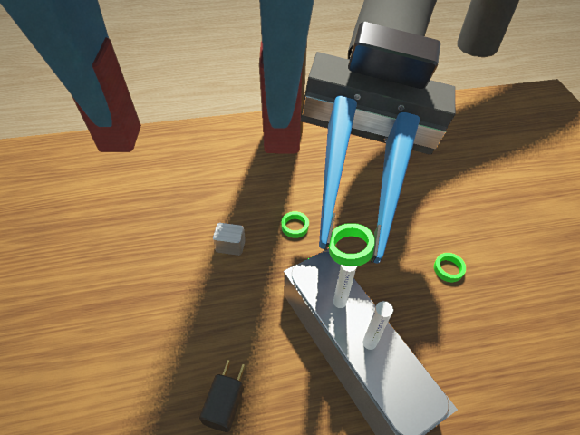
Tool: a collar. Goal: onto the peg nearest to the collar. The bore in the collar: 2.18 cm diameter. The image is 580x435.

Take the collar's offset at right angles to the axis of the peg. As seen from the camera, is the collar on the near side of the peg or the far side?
near
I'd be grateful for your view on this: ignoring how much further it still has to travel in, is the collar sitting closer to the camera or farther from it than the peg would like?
closer
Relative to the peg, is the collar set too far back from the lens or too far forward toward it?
Too far forward toward the lens, 6.9 mm.
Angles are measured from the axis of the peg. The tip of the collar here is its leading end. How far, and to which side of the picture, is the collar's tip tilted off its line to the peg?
9° to the right
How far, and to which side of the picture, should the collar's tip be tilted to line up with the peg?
9° to the left
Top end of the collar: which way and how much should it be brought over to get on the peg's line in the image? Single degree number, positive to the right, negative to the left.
9°
